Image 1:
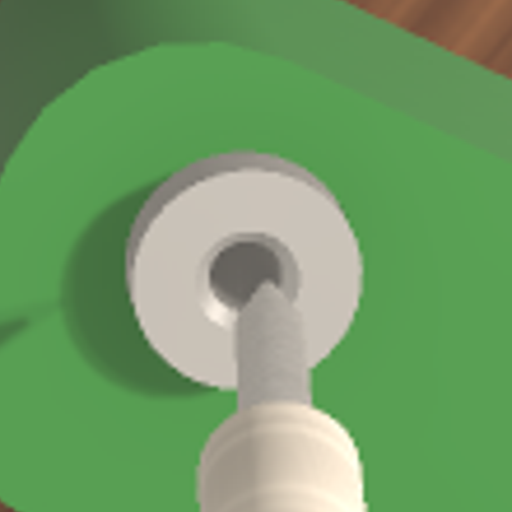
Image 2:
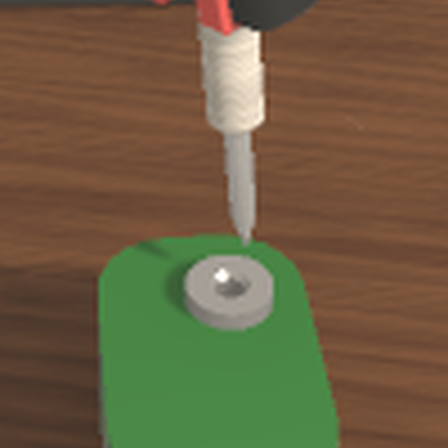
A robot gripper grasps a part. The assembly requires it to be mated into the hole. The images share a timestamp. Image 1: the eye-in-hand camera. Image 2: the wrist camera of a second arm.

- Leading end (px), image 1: (267, 285)
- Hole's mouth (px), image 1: (247, 282)
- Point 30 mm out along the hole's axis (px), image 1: (336, 497)
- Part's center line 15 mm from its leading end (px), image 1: (274, 404)
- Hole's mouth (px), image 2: (229, 283)
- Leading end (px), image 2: (245, 244)
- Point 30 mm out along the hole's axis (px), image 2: (239, 128)
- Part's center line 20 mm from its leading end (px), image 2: (237, 133)
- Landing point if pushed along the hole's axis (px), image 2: (243, 278)
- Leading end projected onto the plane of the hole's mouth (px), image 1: (248, 241)
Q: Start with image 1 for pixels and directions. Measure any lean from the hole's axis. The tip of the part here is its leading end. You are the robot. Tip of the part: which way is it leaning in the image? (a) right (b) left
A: a
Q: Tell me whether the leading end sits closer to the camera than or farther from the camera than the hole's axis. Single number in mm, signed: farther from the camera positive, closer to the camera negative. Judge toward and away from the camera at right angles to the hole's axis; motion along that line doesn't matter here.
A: -2.4
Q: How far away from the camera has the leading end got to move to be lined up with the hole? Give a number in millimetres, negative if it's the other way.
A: +2.4
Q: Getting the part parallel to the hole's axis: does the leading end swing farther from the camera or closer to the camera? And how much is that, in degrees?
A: 0.2° farther
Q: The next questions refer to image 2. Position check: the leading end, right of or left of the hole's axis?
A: Right
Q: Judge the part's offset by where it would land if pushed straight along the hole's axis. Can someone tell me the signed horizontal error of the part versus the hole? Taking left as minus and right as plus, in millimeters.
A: +2.1 mm
